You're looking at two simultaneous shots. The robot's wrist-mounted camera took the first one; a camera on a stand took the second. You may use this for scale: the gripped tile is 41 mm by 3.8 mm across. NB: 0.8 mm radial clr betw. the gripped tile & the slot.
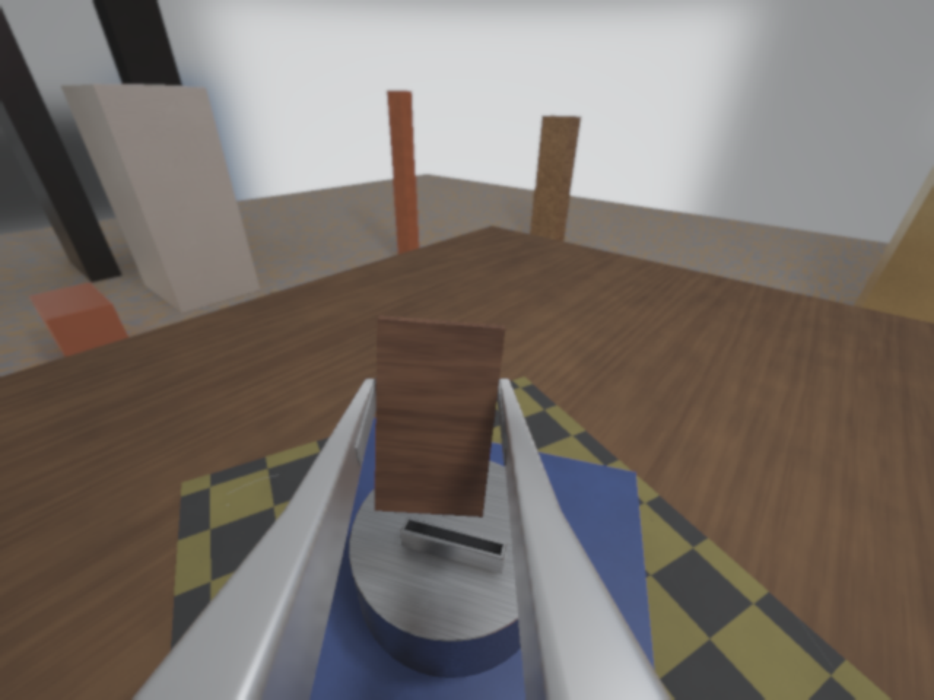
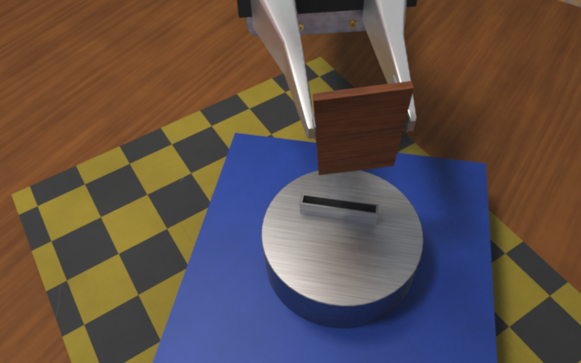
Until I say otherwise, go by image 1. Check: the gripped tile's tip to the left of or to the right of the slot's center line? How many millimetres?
Left, 9.3 mm

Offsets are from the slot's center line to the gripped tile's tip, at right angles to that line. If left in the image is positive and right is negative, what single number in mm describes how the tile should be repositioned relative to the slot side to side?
-9.3 mm

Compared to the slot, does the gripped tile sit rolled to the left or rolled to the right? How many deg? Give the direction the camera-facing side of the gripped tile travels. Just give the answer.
Right, 15.9 degrees

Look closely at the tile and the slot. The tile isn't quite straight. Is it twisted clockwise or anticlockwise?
anticlockwise

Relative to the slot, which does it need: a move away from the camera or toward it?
away

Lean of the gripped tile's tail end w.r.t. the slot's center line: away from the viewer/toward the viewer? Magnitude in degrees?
Away, 13.3 degrees

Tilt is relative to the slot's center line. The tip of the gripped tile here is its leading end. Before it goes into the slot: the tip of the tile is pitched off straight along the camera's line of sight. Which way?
Toward the lens

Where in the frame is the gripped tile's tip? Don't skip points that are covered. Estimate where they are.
(429, 511)

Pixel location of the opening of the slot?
(452, 536)

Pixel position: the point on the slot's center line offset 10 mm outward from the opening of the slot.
(452, 521)

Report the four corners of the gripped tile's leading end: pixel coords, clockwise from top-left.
(375, 504), (482, 511), (483, 517), (374, 511)

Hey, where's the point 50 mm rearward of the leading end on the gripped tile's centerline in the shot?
(437, 390)

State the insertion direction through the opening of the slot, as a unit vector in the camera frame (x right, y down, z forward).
[-0.02, 0.85, 0.53]

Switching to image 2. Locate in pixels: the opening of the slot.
(339, 203)

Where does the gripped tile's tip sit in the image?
(355, 167)

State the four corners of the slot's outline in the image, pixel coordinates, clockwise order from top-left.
(303, 195), (376, 205), (375, 212), (302, 202)

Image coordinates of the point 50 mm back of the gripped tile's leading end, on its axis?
(360, 120)

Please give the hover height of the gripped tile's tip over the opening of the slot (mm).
24.5 mm

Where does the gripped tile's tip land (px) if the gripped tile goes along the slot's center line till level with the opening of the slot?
(352, 194)

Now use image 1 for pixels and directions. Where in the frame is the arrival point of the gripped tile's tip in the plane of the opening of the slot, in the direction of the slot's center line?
(431, 549)
